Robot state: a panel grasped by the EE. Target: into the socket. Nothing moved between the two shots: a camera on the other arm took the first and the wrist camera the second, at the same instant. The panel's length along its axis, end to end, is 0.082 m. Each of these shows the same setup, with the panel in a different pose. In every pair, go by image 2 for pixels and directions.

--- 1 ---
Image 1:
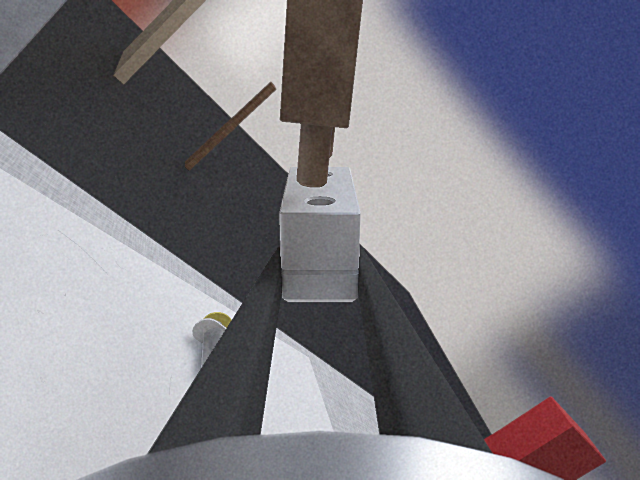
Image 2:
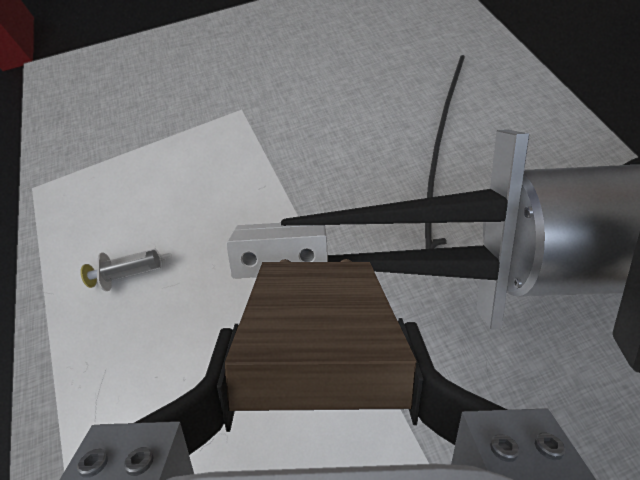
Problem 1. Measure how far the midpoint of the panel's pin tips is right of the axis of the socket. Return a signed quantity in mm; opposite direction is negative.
17.0
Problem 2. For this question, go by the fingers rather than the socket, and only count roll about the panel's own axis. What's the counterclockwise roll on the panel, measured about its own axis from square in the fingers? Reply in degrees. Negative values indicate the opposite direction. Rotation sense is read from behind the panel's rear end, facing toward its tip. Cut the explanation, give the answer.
-2
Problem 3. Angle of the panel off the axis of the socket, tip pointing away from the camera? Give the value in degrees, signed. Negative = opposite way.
5

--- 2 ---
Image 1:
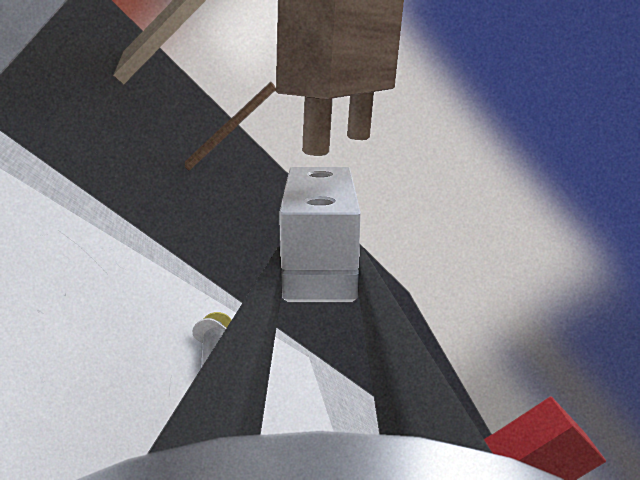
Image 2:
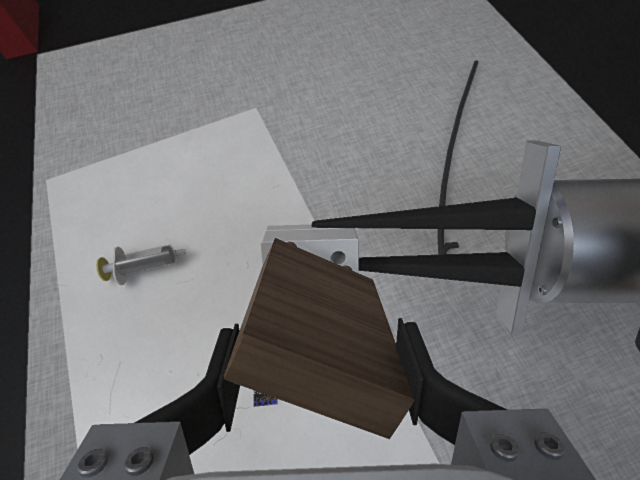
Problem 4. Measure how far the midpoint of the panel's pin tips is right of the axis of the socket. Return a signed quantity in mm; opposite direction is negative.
3.4
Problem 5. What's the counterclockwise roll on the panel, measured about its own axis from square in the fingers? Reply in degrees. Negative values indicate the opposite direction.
-26
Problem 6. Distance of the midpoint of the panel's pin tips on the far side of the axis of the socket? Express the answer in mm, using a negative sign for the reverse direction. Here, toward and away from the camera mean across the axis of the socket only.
-4.9
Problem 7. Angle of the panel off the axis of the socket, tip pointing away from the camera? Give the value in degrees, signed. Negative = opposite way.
3

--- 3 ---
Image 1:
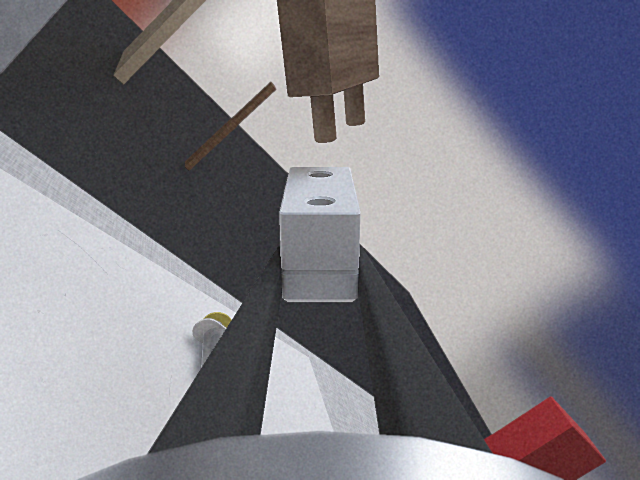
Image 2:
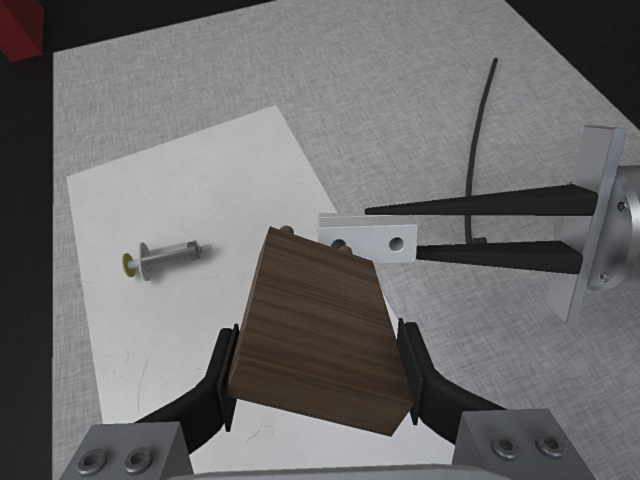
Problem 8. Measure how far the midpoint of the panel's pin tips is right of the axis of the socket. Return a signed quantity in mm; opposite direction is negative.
-22.0
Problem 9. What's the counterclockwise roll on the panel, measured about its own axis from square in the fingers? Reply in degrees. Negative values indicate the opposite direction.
-23
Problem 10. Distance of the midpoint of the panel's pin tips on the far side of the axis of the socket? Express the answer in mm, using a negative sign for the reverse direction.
-11.4
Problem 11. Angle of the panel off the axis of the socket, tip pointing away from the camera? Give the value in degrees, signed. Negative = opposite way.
-5

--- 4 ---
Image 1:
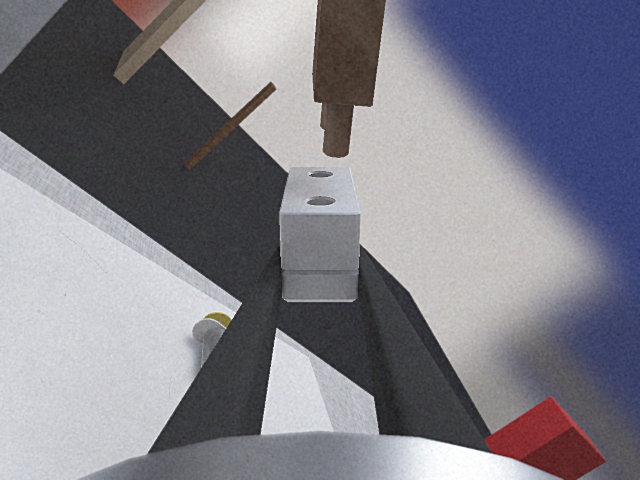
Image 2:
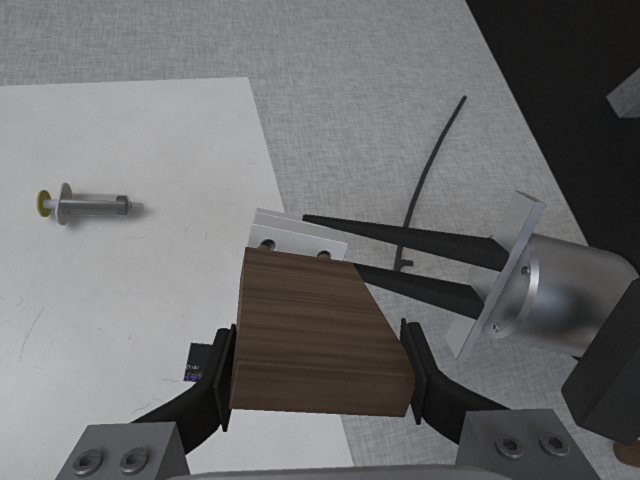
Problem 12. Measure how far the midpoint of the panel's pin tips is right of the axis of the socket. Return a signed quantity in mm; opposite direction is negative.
-1.4
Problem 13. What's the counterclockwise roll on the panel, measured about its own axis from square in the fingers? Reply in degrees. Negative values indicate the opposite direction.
-14
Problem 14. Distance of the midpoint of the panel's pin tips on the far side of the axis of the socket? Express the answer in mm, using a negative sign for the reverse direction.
-4.0
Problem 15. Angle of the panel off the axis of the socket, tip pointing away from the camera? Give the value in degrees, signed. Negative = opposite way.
4

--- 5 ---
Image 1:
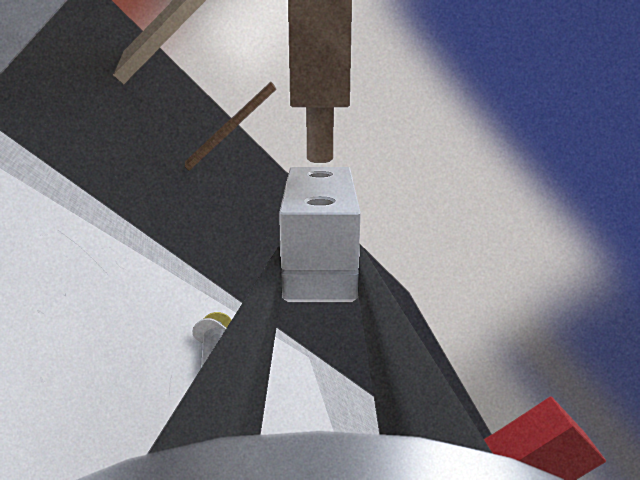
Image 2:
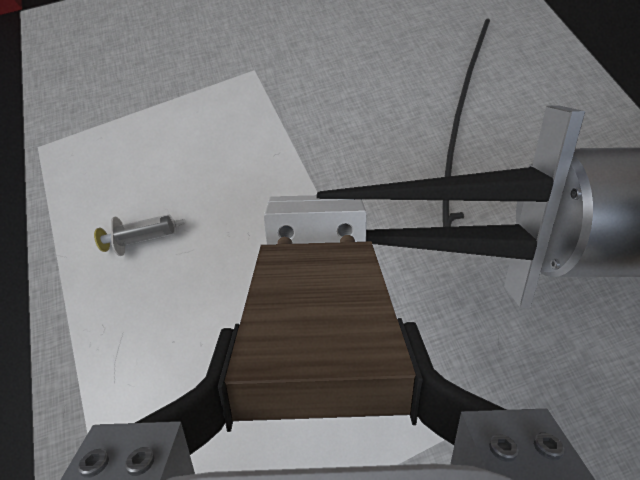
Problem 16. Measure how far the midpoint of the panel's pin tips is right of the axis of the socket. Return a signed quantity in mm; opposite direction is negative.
0.0
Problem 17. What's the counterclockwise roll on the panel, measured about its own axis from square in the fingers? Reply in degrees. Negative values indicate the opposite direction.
0
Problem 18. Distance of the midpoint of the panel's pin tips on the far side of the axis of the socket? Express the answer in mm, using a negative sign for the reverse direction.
0.0
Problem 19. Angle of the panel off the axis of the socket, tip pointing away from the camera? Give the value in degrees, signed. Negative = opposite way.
0
